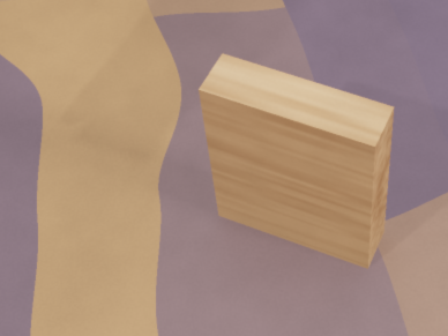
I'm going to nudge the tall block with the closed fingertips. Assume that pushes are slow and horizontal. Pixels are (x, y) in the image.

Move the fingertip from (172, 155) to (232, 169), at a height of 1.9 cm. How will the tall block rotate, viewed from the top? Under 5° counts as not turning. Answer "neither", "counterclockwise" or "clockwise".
neither
